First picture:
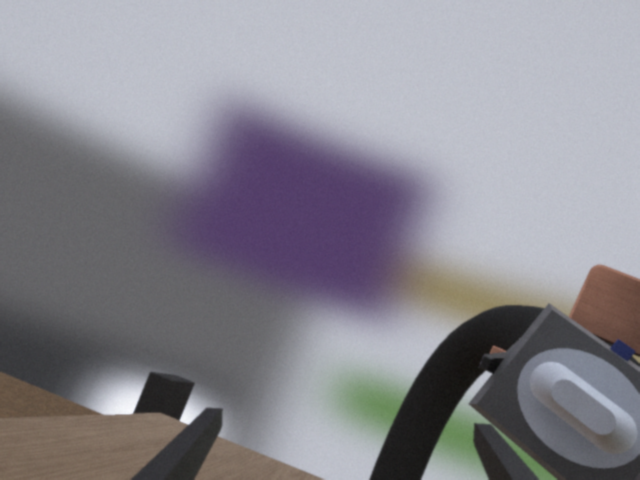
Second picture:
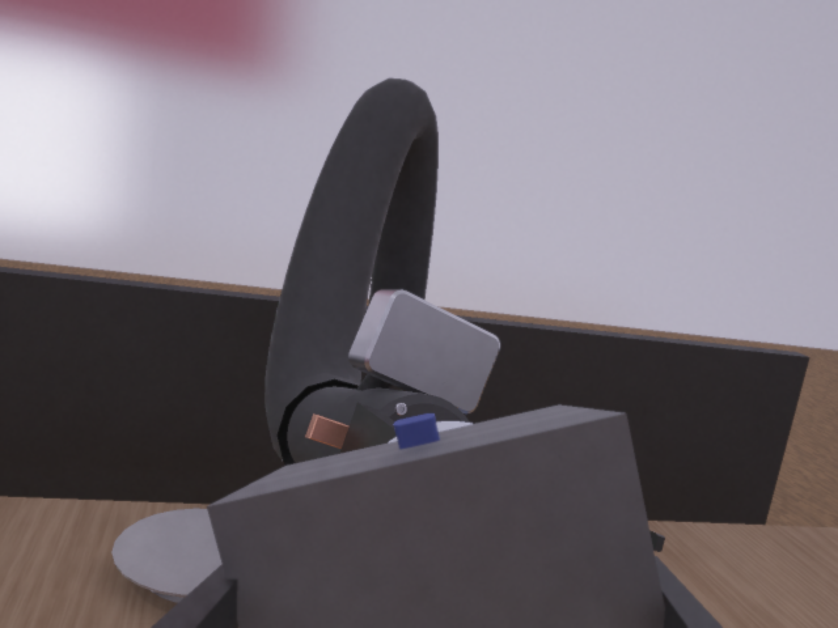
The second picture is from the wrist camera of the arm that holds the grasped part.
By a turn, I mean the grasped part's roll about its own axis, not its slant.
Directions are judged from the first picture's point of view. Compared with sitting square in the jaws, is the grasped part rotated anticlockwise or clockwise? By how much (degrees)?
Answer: 15° clockwise

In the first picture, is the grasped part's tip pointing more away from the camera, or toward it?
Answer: toward

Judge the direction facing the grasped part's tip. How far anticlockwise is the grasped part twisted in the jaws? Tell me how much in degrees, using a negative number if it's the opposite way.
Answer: -15

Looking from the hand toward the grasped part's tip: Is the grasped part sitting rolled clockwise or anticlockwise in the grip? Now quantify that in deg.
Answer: 15° anticlockwise
